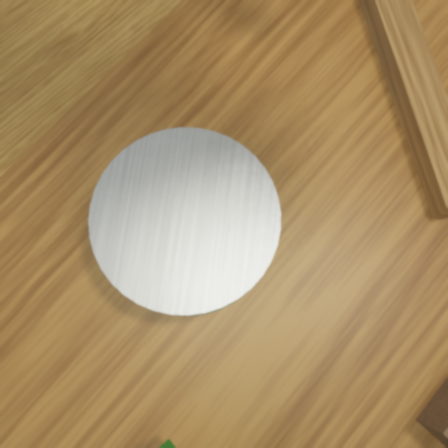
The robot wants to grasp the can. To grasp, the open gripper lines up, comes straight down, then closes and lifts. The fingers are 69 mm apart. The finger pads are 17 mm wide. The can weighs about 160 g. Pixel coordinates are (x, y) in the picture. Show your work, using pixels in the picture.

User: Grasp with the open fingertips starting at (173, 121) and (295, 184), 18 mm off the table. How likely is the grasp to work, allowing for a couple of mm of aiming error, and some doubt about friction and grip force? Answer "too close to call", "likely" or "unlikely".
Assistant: Way in: clear.
The fingers overlap it by 17 mm from their tips.
They meet a corner or a slope.
That's too steep for friction to hold.
Answer: unlikely
